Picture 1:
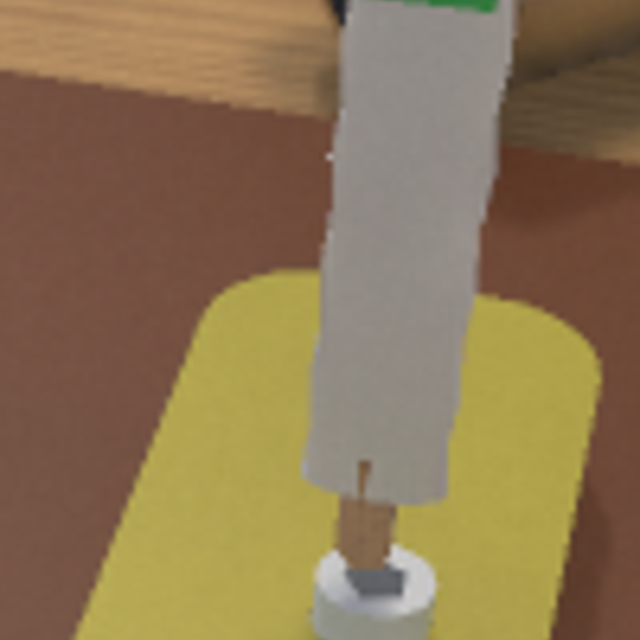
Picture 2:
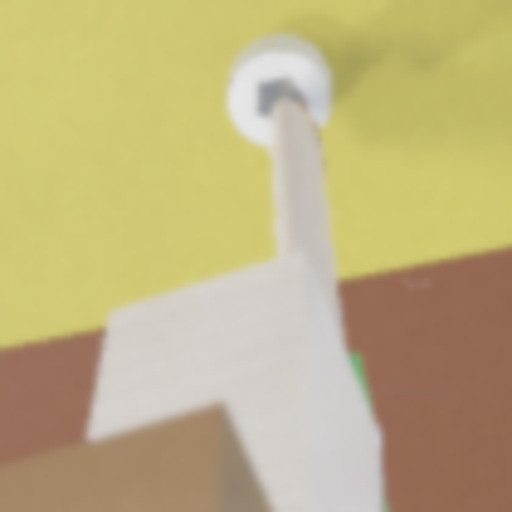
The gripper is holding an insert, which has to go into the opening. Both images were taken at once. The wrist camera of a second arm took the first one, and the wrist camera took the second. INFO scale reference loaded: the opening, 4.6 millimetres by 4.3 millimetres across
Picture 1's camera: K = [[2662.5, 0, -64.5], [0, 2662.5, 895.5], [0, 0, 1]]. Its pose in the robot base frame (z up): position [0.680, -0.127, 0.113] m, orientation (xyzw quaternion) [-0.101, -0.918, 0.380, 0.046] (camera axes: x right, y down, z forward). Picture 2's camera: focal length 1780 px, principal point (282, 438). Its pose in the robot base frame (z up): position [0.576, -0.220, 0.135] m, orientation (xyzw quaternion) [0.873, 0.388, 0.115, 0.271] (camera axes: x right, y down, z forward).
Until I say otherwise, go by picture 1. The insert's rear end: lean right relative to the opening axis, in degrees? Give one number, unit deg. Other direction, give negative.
-1.2

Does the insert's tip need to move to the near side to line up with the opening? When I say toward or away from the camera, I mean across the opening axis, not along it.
no

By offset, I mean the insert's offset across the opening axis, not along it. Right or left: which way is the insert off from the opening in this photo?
It's off to the left.

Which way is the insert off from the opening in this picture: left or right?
left

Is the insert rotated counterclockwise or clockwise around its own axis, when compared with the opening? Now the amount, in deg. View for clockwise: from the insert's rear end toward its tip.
clockwise, 1.1°

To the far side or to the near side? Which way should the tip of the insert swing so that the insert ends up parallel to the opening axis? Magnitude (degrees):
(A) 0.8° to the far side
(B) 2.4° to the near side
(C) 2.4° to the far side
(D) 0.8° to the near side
B

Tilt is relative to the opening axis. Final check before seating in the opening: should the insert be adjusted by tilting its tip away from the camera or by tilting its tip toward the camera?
It should be adjusted by tilting its tip 2.4° toward the camera.
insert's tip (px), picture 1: (364, 553)
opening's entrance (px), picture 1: (376, 579)
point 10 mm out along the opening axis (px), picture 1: (395, 458)
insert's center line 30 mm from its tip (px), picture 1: (412, 160)
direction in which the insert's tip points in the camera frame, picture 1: [0.02, 0.68, 0.73]
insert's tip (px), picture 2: (293, 123)
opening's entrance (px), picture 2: (279, 100)
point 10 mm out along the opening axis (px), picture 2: (278, 153)
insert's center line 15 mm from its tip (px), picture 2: (302, 210)
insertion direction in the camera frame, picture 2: [0.01, -0.56, 0.83]
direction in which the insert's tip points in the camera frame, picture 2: [-0.04, -0.57, 0.82]
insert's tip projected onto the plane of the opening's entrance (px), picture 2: (293, 109)
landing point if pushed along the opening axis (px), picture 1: (359, 584)
